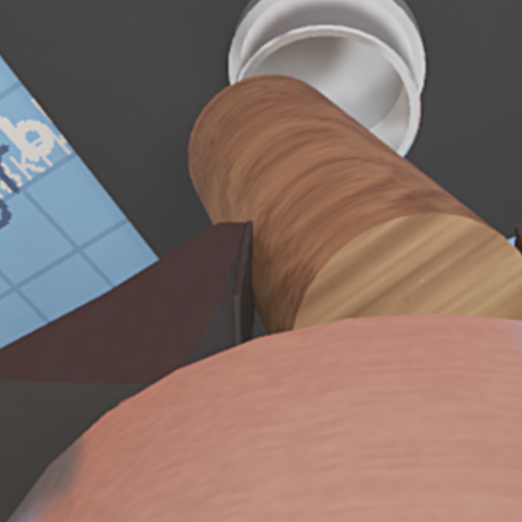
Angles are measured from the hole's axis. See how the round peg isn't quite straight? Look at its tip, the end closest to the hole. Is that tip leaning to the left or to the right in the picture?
Left
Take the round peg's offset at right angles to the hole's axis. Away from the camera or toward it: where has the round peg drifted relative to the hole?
Away from it
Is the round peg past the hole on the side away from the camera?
Yes
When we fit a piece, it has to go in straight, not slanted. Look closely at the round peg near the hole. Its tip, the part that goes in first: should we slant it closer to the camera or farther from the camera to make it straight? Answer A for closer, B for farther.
A
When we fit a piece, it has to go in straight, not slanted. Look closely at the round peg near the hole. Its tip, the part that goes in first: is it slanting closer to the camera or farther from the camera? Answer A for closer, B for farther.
B
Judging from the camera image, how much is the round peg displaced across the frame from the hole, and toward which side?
9.2 mm toward the left
